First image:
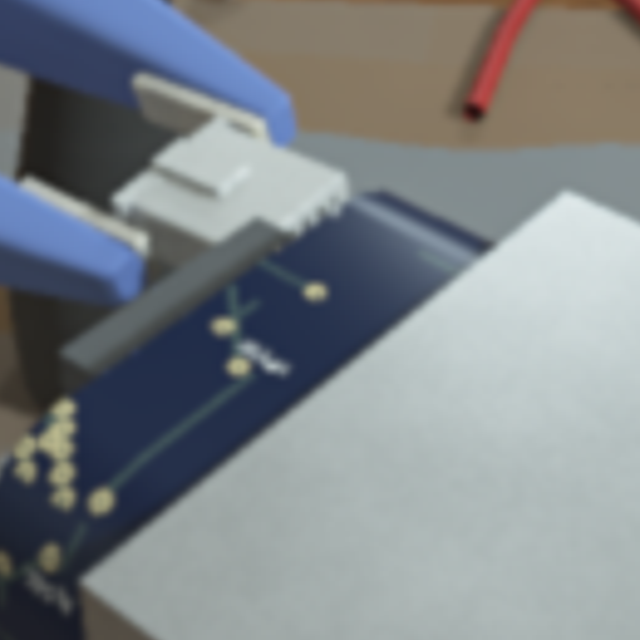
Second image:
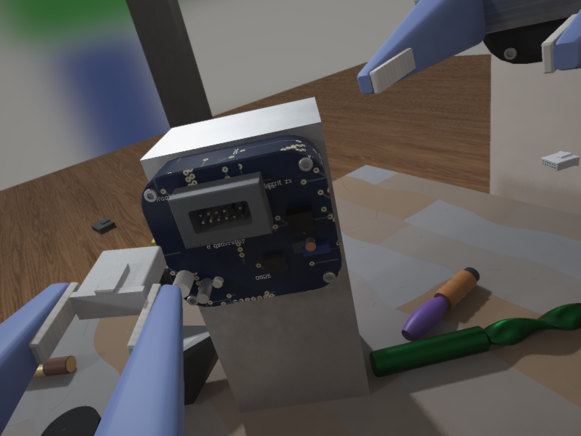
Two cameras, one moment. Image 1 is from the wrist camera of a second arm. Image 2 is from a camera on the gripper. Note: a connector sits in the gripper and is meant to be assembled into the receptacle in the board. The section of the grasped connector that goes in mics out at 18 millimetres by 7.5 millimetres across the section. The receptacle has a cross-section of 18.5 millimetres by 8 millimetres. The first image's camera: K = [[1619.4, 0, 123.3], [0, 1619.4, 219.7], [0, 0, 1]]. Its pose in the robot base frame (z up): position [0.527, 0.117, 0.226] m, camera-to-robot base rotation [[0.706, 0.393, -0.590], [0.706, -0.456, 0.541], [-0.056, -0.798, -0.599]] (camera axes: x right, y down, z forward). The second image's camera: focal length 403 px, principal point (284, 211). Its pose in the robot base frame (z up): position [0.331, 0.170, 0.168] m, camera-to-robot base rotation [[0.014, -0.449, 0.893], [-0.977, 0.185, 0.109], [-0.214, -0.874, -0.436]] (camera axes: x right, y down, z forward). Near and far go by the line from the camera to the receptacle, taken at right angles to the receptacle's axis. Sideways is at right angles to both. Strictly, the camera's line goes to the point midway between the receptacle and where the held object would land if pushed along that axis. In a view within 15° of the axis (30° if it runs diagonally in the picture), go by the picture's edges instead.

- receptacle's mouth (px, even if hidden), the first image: (163, 345)
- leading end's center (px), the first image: (300, 239)
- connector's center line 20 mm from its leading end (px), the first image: (174, 183)
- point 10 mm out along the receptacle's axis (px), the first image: (95, 303)
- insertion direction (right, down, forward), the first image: [0.71, 0.39, -0.59]
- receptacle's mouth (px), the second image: (220, 217)
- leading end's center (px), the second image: (135, 257)
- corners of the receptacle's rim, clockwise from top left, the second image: (187, 211), (246, 200), (253, 223), (195, 234)
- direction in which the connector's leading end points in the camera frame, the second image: [0.00, -0.51, 0.86]
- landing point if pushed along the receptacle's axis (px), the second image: (140, 248)
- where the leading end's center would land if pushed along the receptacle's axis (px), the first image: (336, 258)
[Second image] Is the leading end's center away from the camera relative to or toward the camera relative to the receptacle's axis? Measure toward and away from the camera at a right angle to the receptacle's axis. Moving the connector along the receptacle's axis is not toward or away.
away
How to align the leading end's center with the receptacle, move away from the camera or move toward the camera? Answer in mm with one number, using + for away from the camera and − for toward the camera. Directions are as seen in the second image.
-22.2
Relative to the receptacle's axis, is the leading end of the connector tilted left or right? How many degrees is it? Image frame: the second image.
left, 2.8°
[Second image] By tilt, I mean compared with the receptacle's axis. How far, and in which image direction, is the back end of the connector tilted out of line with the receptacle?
2.8° to the right
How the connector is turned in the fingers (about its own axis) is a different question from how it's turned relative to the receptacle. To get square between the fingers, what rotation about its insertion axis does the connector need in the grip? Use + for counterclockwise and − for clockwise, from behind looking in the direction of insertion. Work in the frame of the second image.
-7.5°
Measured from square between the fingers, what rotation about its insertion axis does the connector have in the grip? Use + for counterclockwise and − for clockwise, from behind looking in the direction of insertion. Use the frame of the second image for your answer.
7.5°
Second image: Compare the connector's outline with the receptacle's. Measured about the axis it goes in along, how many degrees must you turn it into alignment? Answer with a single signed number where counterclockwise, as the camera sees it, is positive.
+6.2 degrees
